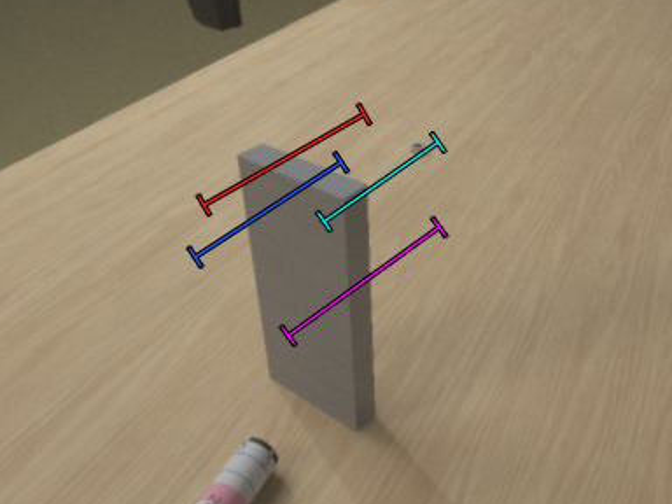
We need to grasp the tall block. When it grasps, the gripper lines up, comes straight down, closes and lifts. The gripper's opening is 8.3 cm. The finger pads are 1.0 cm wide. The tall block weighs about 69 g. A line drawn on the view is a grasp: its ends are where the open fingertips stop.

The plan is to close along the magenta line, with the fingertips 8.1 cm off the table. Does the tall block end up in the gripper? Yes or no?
Yes
